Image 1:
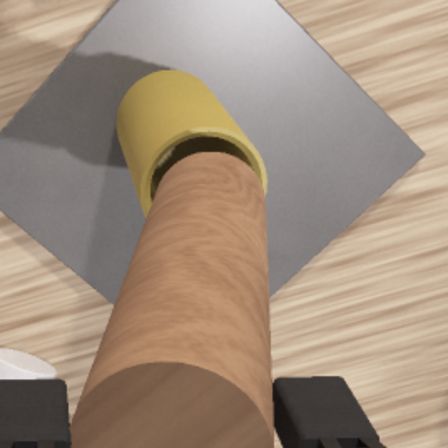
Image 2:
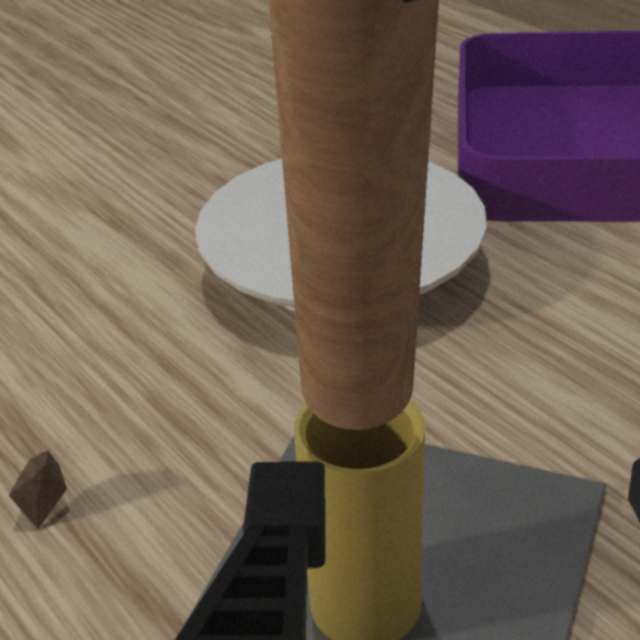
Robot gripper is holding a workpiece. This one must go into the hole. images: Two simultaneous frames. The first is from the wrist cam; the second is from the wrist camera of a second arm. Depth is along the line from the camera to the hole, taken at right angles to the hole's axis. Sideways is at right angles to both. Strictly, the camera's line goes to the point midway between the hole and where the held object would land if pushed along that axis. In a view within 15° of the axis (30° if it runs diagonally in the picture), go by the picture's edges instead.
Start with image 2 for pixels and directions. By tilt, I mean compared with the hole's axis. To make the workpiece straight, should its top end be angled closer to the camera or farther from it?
It should be angled farther from the camera.

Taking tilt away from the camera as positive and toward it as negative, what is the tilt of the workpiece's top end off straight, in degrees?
-12.8°

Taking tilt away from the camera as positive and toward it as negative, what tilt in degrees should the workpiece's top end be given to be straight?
+12.8°

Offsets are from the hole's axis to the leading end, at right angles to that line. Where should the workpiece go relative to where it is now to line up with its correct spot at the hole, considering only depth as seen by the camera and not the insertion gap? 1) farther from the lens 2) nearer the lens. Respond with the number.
1

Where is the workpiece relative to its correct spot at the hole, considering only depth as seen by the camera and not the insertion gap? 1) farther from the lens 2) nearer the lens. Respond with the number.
2
